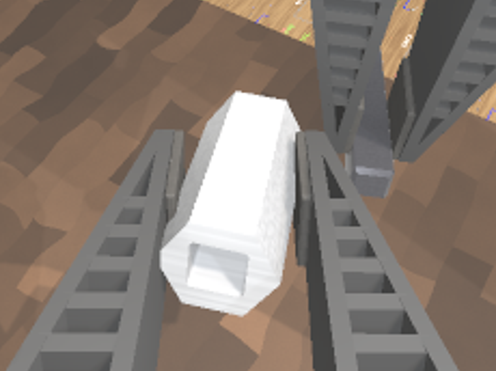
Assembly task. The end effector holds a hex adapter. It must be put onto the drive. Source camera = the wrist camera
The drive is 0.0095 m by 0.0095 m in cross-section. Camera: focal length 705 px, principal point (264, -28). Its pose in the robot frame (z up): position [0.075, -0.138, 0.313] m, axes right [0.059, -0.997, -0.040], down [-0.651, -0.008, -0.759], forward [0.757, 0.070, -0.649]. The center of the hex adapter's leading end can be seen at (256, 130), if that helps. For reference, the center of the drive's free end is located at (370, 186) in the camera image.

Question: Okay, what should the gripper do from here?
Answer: Tilt the hex adapter's tail end 5° to the right and 11° further from the camera, pivoting on its leading end. Move the hex adapter 25.0 mm to the right and 20.1 mm further from the camera. Then guide it straight on.

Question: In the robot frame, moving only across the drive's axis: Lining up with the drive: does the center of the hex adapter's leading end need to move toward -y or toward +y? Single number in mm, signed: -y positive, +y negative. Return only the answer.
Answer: 25.1

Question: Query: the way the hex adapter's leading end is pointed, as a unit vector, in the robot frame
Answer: [0.95, -0.09, -0.28]

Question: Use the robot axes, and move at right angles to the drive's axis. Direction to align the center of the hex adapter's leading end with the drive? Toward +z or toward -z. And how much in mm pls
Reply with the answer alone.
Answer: -z, 19.9 mm

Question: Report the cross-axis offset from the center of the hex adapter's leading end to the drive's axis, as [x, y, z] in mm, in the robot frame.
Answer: [-1.9, -25.1, -19.9]
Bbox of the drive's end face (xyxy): [350, 172, 391, 199]
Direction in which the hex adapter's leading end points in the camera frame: [0.16, -0.40, 0.90]
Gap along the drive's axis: 2.3 mm
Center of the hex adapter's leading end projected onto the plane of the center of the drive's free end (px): (257, 122)
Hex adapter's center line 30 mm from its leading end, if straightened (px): (244, 259)
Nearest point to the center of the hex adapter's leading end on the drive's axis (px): (371, 194)
